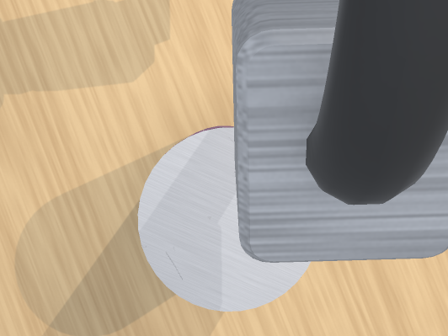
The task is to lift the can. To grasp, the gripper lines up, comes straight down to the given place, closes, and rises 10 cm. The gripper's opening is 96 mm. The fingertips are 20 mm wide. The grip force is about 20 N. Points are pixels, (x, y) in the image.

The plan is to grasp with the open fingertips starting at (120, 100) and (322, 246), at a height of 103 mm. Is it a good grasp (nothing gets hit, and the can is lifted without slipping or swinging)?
Yes
